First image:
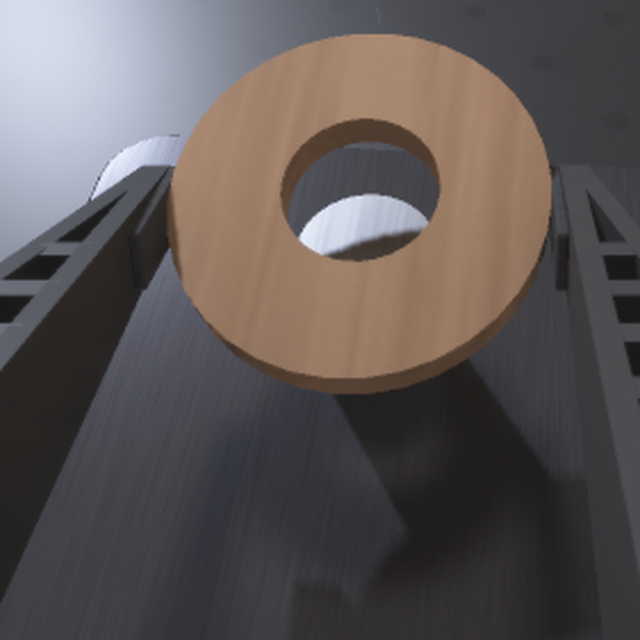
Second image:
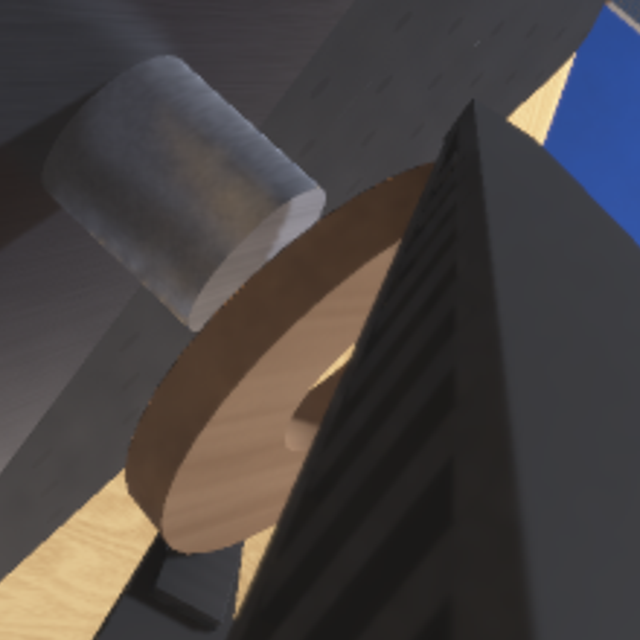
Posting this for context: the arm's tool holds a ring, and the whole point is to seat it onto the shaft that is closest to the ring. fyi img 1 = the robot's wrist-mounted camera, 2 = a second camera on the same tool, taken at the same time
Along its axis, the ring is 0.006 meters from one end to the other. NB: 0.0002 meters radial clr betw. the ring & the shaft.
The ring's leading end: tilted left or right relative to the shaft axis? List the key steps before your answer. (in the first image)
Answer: Leading end at (365, 208)
10 mm back along its center line: (357, 171)
If it were straight, that would be at (360, 158)
The difference has a component of 4.3 px left
At about 8.18 px/mm, that's 4.3 / 8.18 = 0.5 mm
Its rear end leans asin(0.5 / 10) = 3° that way, so its leading end points right
Answer: Right
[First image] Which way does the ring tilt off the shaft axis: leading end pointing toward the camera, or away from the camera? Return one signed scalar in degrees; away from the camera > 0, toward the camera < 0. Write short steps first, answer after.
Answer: If it were straight, the ring would be seen about 38° from end-on
It's seen about 27° from end-on
Its rear end leans 38 - 27 = 11° toward the camera, so its leading end points away from the camera
Answer: 11
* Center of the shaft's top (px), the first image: (366, 251)
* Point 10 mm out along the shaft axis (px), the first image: (361, 206)
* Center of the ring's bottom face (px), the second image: (326, 336)
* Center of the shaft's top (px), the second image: (258, 259)
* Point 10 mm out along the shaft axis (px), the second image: (328, 324)
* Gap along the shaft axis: 10.8 mm
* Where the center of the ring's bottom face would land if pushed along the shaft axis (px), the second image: (251, 265)
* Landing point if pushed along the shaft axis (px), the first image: (369, 256)
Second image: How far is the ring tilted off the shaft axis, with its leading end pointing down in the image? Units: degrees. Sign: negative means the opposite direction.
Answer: -4
